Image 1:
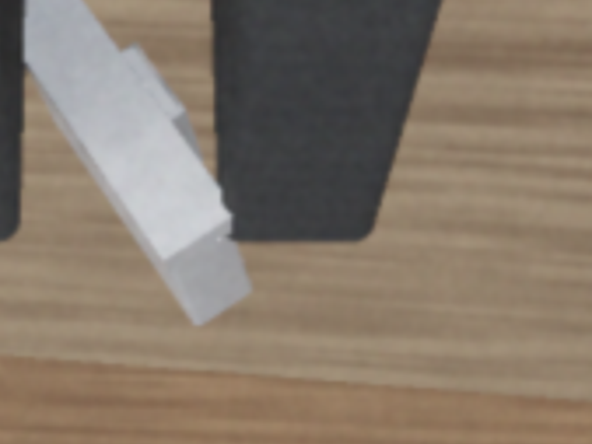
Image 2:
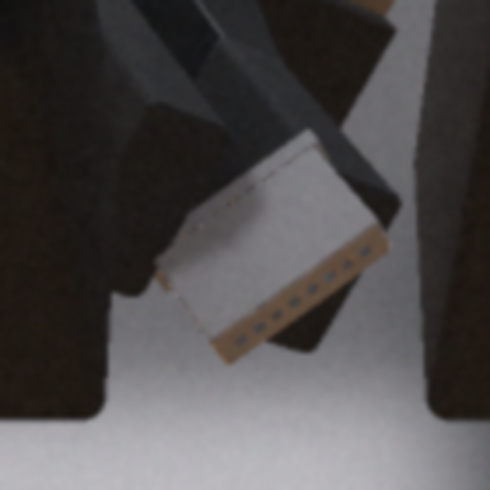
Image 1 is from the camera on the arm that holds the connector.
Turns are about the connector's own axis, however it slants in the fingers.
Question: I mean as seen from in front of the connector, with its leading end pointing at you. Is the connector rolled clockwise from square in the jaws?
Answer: yes
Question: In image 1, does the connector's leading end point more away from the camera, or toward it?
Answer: away
